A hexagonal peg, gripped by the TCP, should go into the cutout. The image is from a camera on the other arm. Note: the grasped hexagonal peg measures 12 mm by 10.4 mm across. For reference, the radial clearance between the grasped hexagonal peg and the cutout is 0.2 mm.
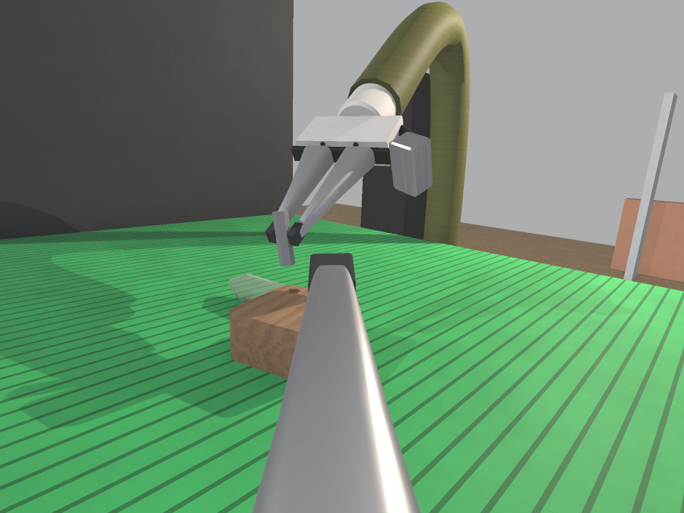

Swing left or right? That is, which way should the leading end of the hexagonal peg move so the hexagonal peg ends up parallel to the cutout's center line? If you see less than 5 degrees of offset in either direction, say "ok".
left
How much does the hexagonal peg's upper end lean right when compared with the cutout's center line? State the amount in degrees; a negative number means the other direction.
-8
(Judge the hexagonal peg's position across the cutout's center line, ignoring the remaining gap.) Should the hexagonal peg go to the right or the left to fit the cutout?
It should go to the right.
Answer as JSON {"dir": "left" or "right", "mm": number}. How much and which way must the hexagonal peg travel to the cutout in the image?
{"dir": "right", "mm": 5}
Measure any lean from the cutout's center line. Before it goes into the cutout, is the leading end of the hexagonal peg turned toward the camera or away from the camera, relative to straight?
toward
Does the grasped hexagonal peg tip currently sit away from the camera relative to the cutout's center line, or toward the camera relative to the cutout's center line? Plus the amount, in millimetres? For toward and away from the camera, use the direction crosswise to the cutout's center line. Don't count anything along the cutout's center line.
Unclear from this view: probably between 5 mm toward and 6 mm away. I'd look again from closer, or from another side.
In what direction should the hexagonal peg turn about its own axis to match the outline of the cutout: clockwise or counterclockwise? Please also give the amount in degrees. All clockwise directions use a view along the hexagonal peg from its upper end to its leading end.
Unclear from this view: probably between 11 degrees clockwise and 19 degrees counterclockwise. I'd look again from closer, or from another side.
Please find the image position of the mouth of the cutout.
(293, 290)
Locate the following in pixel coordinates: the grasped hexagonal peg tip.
(287, 264)
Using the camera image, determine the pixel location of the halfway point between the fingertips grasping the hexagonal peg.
(281, 239)
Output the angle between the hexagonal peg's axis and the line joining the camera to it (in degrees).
81 degrees
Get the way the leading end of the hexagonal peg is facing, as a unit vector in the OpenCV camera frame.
[0.11, 0.98, 0.17]
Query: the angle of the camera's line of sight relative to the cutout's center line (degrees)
71 degrees
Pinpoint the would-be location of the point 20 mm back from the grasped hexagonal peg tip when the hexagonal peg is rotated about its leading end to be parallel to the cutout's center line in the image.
(287, 239)
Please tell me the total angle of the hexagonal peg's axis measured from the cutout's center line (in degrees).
10 degrees
